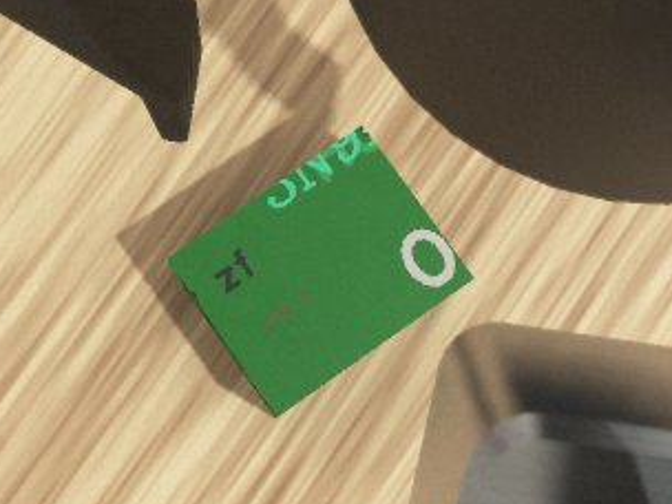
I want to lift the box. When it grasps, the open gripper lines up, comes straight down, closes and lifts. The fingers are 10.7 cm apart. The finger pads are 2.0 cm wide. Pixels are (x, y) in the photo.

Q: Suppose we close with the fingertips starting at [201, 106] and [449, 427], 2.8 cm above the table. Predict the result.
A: The fingers miss it, and close on air.
